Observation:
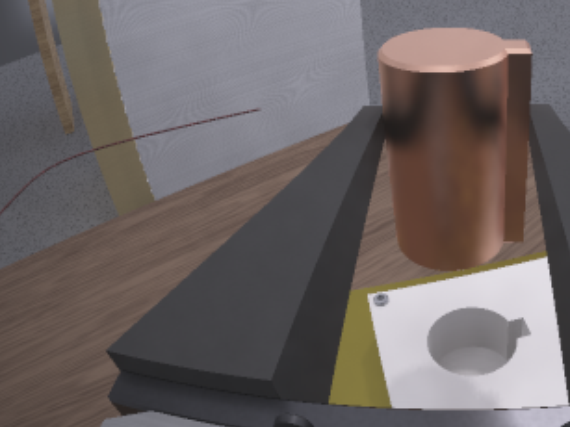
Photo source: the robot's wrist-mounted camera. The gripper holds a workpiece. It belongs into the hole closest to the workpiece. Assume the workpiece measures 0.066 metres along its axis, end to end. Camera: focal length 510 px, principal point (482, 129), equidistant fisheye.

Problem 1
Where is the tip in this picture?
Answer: (451, 236)

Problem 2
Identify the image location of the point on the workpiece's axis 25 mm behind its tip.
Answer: (448, 173)

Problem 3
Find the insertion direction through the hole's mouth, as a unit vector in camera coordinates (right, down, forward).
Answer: [0.00, 0.89, 0.47]

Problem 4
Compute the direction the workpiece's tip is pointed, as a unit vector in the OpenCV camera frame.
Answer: [0.00, 0.89, 0.47]

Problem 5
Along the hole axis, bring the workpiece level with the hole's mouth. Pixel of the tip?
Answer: (456, 341)

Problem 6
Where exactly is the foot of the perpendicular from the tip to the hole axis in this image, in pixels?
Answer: (469, 234)

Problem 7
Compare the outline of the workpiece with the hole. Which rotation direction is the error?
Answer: Clockwise

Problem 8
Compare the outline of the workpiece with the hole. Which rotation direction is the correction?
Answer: Counterclockwise
